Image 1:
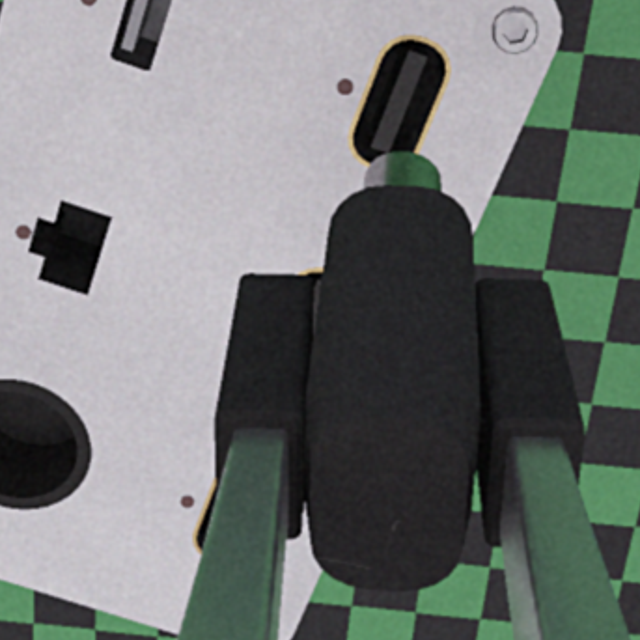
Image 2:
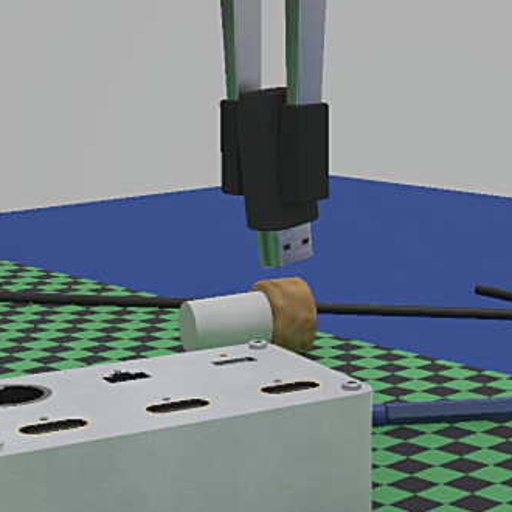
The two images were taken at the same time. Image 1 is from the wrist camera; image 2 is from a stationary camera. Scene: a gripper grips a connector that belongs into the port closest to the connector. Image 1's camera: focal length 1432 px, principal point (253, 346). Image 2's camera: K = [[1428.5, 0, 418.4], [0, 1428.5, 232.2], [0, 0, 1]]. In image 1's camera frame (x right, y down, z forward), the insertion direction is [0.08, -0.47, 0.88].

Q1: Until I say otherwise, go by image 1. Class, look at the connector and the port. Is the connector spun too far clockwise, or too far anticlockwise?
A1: anticlockwise
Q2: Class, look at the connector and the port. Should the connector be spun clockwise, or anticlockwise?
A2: clockwise
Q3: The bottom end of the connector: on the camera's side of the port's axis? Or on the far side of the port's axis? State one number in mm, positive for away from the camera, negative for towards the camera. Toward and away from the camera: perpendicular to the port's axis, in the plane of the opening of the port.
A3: 0.8
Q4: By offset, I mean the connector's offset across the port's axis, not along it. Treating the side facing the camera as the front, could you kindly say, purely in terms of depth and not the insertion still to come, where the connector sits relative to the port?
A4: Behind it
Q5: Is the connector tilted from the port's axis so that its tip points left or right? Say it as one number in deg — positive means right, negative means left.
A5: 2.3
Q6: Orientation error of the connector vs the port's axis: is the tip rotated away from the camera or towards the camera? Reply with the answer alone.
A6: towards
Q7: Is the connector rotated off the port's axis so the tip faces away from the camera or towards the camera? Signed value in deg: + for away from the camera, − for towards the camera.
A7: -5.1
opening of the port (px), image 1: (398, 105)
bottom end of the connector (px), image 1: (400, 224)
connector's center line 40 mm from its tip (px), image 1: (388, 477)
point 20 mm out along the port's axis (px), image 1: (401, 165)
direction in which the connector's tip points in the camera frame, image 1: [0.11, -0.55, 0.83]
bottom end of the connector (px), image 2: (286, 260)
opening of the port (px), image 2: (290, 387)
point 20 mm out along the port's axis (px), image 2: (289, 312)
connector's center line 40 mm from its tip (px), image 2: (272, 105)
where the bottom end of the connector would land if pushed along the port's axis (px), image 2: (287, 388)
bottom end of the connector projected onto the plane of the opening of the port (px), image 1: (396, 111)
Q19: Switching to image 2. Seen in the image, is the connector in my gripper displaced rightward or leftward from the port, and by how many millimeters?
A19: Leftward, 0.7 mm
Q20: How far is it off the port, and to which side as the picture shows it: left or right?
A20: 0.7 mm to the left
